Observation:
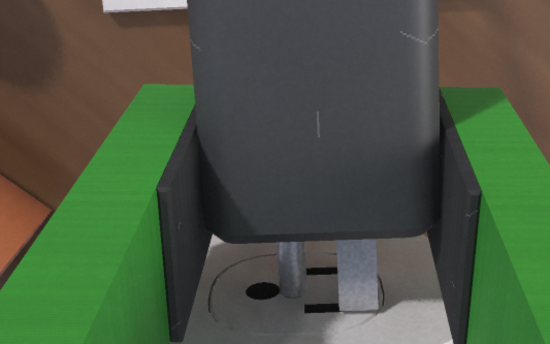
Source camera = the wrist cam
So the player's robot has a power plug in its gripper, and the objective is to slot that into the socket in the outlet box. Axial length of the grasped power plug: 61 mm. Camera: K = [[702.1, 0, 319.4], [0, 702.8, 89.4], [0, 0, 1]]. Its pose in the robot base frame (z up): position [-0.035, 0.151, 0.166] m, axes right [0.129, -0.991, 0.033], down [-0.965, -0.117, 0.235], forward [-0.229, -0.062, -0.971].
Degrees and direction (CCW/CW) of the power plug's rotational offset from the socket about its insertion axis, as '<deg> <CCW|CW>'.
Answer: 2.6 CW
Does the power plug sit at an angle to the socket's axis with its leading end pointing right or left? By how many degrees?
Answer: 1.3° right
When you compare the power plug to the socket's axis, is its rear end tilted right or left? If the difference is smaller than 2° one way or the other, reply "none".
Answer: none
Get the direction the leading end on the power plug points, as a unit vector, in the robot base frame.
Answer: [-0.98, -0.17, 0.04]
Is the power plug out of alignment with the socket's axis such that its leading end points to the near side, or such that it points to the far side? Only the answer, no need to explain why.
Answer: near side
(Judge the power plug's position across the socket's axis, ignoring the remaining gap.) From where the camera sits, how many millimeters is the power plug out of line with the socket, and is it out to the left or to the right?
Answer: 5 mm, to the right
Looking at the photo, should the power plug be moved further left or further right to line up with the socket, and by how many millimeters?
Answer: Further left, 5 mm
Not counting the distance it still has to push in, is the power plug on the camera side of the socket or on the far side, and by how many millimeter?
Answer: On the camera side, 2 mm.
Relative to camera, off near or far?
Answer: Near
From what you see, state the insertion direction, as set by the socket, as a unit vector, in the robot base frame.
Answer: [-0.99, -0.15, 0.00]
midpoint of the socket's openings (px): (296, 289)
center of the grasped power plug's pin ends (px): (327, 292)
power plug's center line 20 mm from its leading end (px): (322, 181)
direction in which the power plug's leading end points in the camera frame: [0.04, 0.98, 0.20]
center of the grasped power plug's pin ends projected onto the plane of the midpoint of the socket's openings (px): (327, 294)
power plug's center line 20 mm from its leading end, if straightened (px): (325, 183)
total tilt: 2.7°
